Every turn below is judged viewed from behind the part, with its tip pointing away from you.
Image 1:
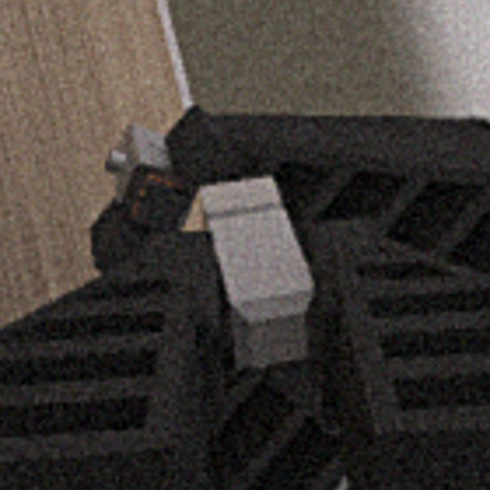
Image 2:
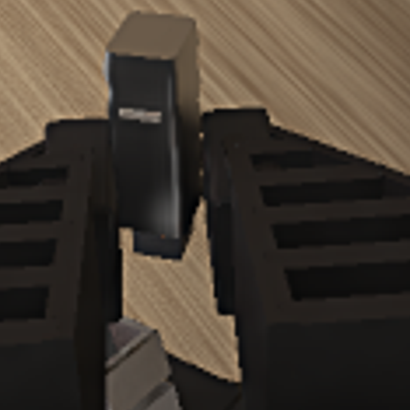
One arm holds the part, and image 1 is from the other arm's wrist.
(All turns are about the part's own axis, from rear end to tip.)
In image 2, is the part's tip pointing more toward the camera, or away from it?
Away
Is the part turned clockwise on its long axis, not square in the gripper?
Yes
